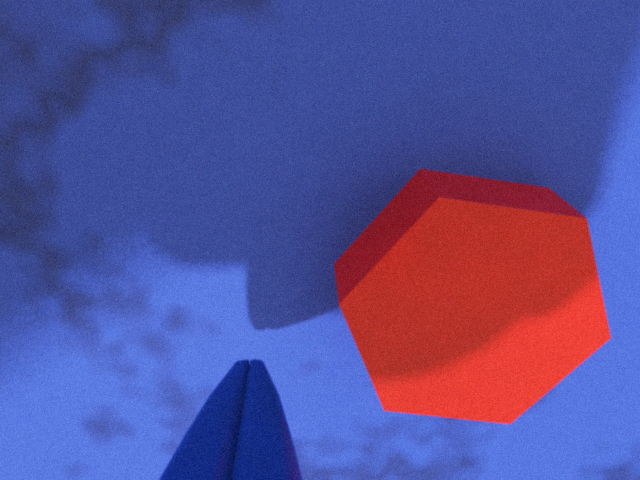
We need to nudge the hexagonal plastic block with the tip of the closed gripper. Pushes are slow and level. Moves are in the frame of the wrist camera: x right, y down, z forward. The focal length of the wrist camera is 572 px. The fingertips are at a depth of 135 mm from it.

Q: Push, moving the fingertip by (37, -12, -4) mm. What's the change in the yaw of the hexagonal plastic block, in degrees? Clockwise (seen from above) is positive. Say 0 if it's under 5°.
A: 0
